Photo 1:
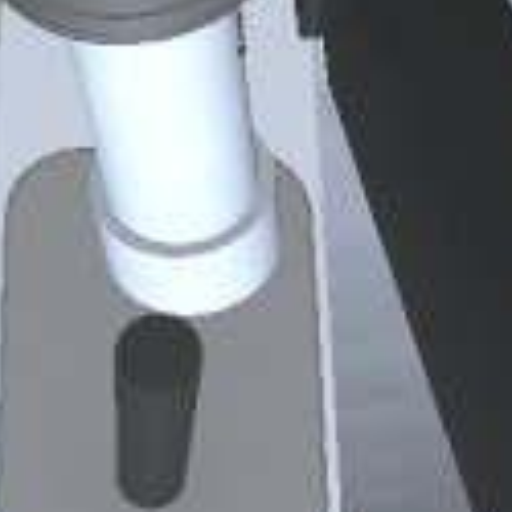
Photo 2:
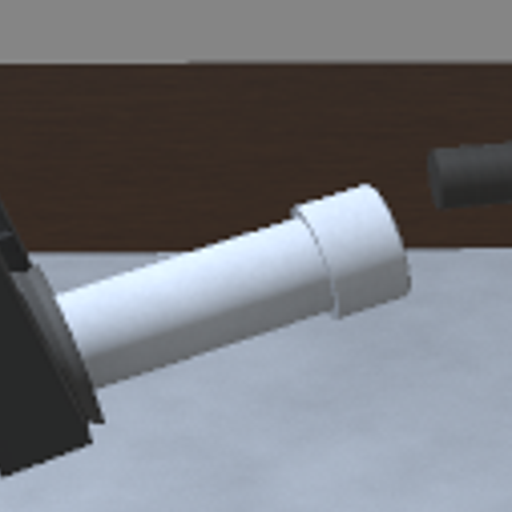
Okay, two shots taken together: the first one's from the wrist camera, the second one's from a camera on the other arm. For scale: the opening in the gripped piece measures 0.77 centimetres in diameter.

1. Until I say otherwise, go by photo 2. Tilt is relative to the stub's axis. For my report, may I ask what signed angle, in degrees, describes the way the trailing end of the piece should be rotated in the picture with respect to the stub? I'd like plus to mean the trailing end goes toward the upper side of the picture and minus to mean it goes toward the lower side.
+12°
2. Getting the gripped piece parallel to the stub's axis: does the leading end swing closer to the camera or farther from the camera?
Closer
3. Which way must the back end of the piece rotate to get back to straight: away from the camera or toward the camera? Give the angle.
Away from the camera, 4°
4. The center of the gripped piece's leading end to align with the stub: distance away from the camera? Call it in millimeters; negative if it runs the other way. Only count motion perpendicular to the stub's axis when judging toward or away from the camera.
-5.3
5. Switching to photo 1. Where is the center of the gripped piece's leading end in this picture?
[193, 241]
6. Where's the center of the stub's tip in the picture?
[159, 352]
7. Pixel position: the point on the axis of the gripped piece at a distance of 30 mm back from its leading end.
[154, 32]
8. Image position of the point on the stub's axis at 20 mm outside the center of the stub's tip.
[163, 278]
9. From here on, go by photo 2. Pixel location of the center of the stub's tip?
[435, 179]
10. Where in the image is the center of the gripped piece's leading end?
[388, 240]
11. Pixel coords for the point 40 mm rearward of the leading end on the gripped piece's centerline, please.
[87, 339]
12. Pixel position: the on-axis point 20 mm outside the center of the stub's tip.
[276, 194]
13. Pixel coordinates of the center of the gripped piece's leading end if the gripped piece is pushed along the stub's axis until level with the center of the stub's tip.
[434, 235]
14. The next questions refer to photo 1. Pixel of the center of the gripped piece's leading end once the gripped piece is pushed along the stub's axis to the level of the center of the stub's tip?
[191, 265]
